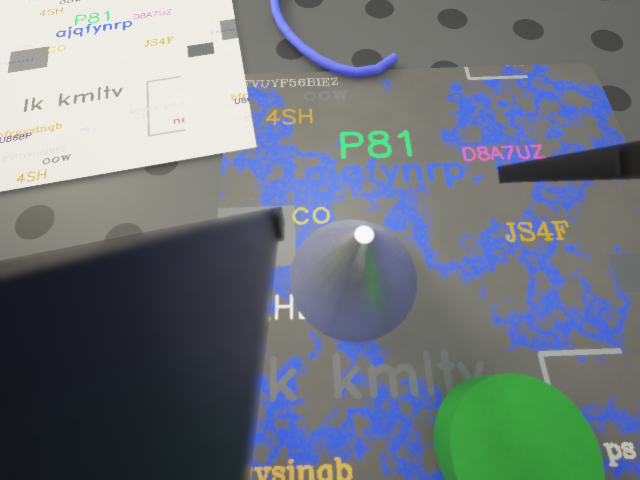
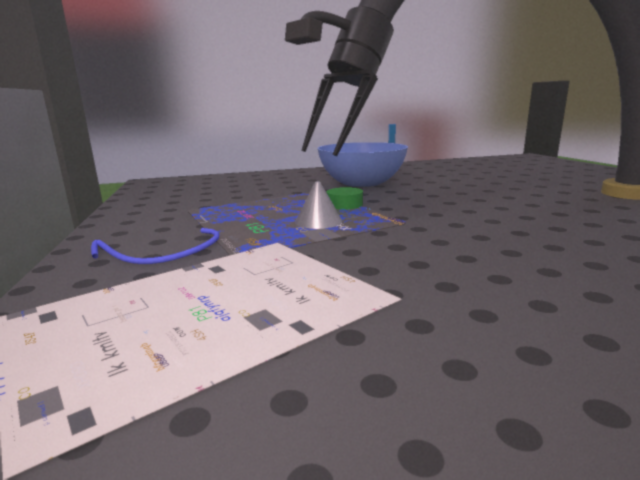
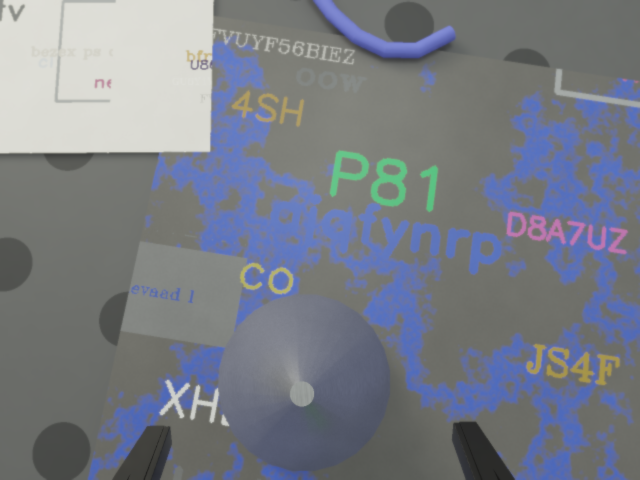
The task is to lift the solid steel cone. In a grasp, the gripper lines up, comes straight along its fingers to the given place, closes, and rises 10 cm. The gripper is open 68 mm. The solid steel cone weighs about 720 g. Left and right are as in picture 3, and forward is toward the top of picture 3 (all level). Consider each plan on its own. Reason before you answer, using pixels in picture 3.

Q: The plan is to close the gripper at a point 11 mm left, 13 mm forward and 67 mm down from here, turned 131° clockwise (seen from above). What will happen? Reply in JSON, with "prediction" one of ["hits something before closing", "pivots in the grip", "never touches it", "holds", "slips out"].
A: Open fingertips: (217, 439) and (342, 293)
Their height above the table: 34 mm
Way in: clear.
The fingers overlap it by 8 mm from their tips.
They meet a corner or a slope.
That's too steep for friction to hold.
Answer: {"prediction": "slips out"}

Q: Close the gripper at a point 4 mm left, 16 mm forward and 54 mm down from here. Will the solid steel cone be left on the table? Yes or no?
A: Open fingertips: (201, 359) and (400, 357)
Their height above the table: 47 mm
Way in: clear.
The fingers overlap it by 17 mm from their tips.
They meet a corner or a slope.
That's too steep for friction to hold.
Answer: Yes

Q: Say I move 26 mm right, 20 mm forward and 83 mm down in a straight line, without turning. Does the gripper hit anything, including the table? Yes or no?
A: Path of the gripper's tip: (312, 432) to (378, 345)
Height above the table: 101 mm to 18 mm
After 64 mm, a finger hits the solid steel cone at (267, 369).
Answer: Yes
